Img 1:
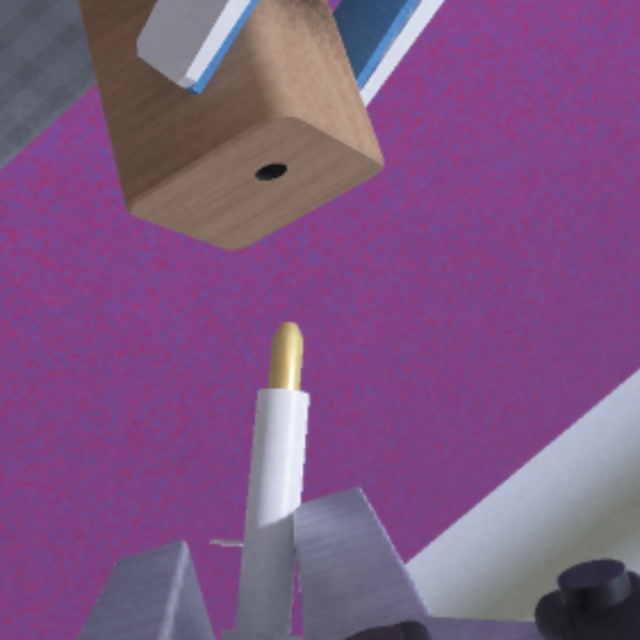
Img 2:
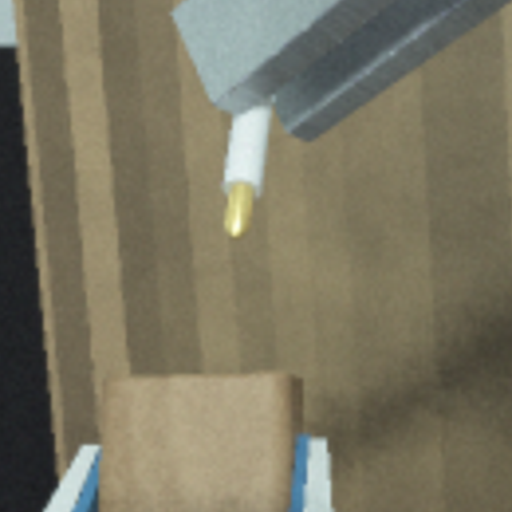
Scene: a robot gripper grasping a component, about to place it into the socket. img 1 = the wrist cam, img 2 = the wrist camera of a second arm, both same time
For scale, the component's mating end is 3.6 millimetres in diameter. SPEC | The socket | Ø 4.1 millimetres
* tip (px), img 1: [289, 324]
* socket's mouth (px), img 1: [271, 172]
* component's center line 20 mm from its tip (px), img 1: [273, 504]
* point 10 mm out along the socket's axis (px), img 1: [292, 243]
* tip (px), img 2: [235, 236]
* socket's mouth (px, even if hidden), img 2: [221, 375]
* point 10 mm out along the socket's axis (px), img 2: [222, 301]
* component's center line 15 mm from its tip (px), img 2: [247, 151]
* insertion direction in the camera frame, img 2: [0.02, 0.97, -0.23]
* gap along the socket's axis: 20 mm
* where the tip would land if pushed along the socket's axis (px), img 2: [235, 375]
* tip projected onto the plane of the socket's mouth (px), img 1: [247, 178]
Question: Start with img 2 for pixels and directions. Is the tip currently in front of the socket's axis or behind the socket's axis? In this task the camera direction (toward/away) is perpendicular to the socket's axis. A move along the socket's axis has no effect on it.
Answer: behind
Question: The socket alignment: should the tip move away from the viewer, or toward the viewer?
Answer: toward
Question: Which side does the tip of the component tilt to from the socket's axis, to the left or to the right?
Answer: left
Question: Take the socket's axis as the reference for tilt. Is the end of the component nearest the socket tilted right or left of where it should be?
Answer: left
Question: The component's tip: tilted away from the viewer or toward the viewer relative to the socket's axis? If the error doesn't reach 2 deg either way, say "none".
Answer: toward
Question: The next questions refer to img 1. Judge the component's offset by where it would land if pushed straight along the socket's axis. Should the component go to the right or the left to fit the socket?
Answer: It should go to the right.
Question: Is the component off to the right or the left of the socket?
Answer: It's off to the left.
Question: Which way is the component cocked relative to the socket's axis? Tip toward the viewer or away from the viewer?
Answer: toward
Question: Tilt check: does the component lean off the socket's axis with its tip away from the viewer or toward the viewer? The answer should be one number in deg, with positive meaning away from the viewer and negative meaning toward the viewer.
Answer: -6.8
